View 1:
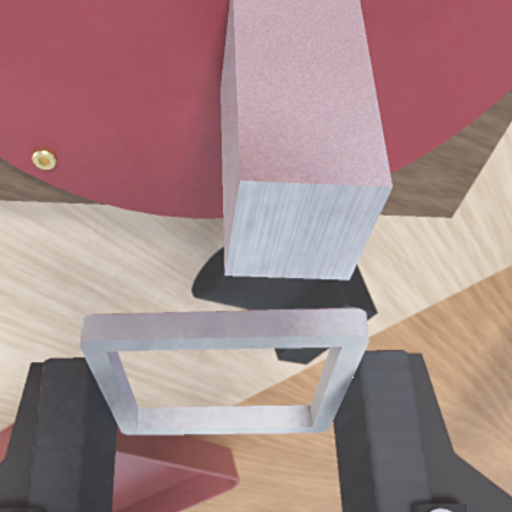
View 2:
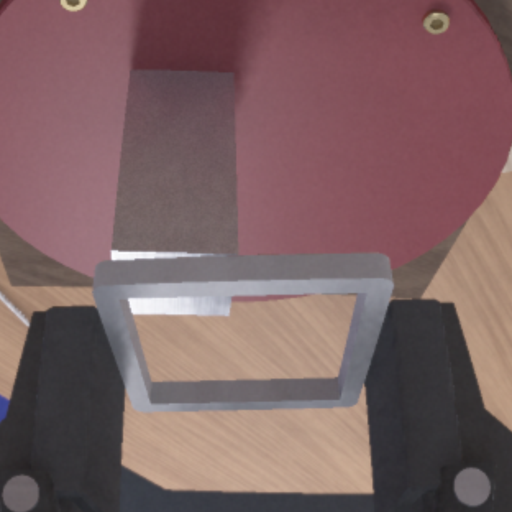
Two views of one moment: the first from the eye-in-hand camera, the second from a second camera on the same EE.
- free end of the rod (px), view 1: (300,235)
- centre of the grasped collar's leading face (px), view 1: (223,370)
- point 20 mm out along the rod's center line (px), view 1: (310,349)
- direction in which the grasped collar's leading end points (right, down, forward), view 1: [0.01, -0.93, 0.37]
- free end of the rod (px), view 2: (174,285)
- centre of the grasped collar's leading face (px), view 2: (243,331)
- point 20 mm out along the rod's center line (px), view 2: (171,390)
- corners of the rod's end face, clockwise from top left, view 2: (111,251), (238,254), (228,315), (118,312)
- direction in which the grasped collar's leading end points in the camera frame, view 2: [0.00, -0.88, 0.48]
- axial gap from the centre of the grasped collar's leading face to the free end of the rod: 16.0 mm
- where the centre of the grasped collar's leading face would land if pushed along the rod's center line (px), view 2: (241,242)
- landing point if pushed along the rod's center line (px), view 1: (221,288)

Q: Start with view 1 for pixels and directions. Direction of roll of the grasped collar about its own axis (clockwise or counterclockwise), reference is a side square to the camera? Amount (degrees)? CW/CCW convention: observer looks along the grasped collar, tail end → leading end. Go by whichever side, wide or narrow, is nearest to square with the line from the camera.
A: 0°

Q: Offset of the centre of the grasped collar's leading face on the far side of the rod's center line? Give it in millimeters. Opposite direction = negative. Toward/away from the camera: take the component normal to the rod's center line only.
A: +11.9

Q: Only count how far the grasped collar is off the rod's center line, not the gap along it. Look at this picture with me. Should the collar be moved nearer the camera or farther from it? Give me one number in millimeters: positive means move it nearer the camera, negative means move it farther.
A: +11.9 mm

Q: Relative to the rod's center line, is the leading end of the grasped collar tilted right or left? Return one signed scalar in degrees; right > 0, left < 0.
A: +1

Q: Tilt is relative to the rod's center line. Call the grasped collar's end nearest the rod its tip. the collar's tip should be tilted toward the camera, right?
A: no

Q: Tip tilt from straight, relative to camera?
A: 3° toward the camera.

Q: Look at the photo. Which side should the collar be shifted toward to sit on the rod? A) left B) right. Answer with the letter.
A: B

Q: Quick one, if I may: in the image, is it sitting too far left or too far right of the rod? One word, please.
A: left

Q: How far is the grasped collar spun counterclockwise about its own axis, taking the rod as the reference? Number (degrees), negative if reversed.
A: +6

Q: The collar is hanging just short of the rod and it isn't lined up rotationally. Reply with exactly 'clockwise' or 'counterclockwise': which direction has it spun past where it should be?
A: counterclockwise
